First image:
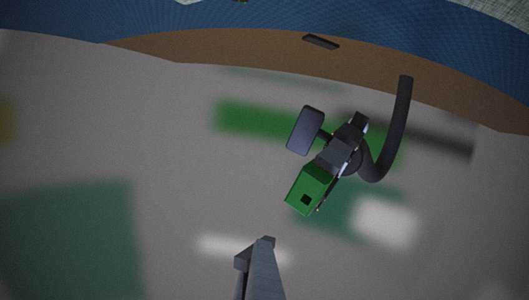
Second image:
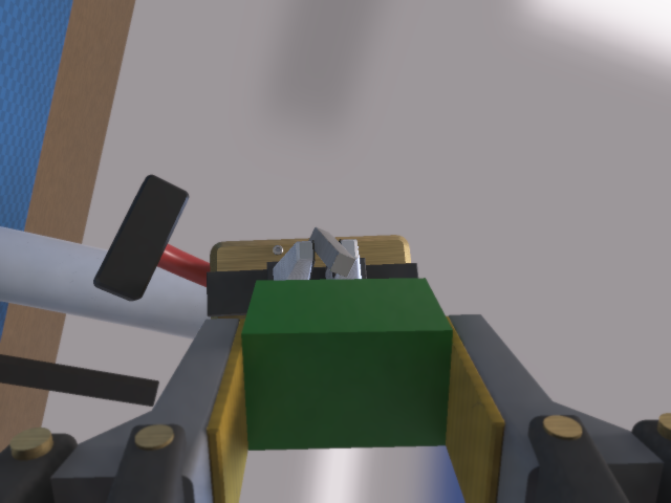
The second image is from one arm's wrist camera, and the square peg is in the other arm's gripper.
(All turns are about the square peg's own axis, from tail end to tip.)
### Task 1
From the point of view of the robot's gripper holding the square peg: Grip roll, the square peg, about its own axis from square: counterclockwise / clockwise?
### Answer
Counterclockwise

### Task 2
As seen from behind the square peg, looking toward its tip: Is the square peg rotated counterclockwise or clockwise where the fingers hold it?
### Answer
Counterclockwise

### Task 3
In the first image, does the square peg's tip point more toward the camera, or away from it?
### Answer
Away

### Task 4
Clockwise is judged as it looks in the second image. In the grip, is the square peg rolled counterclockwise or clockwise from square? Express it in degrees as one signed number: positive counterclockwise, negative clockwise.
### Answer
-27
